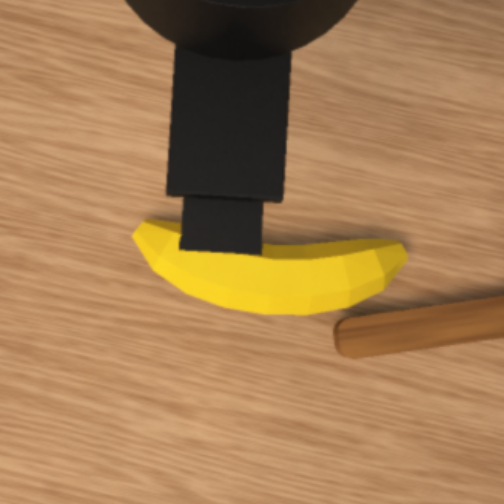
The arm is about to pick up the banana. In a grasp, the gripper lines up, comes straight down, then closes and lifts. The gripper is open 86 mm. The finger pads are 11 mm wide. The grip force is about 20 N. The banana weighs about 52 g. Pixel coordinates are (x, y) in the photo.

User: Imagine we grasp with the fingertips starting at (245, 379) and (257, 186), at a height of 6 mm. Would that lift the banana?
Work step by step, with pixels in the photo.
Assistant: Way in: clear.
The fingers overlap it by 20 mm from their tips.
Width at the pads: 30 mm
Once gripped, the pads press on it head-on.
Weight: about 52 g
Center of mass: (269, 270), 8 mm horizontally from the middle of where it's gripped
The pads can hold that.
Answer: Yes.
